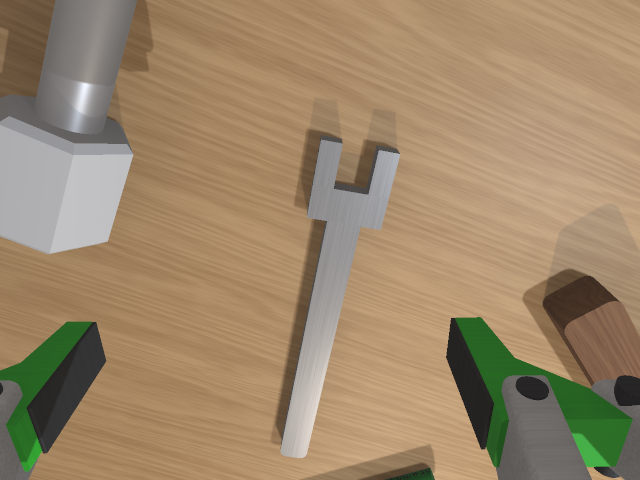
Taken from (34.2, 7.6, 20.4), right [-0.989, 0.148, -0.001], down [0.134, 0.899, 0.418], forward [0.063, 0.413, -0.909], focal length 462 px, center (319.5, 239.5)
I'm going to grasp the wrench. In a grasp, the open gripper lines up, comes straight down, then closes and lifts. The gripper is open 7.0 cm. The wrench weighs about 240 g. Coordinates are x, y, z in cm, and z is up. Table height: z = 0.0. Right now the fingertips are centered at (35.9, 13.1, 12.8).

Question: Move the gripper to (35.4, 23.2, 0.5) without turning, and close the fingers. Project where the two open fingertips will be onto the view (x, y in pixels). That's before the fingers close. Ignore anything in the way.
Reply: (275, 350) and (406, 349)

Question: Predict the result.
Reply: It's held firmly, and lifts cleanly.
